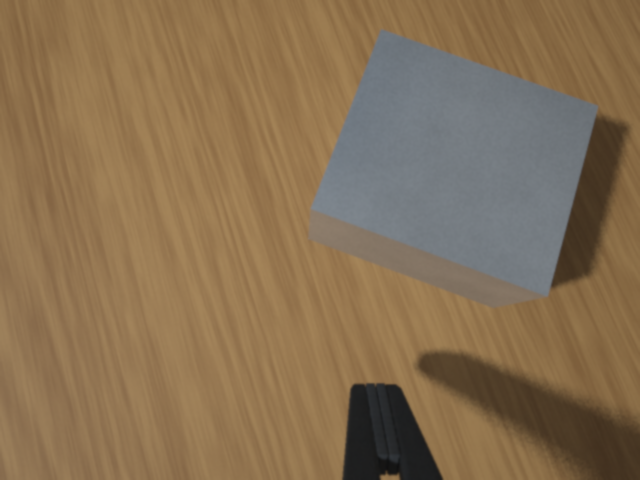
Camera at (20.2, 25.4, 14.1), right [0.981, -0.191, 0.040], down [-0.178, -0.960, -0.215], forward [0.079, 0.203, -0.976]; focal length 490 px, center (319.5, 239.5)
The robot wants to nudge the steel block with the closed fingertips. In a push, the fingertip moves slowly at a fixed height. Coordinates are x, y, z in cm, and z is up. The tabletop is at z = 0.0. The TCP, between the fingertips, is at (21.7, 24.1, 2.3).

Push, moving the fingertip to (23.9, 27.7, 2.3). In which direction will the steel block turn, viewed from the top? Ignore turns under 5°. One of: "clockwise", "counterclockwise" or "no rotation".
no rotation
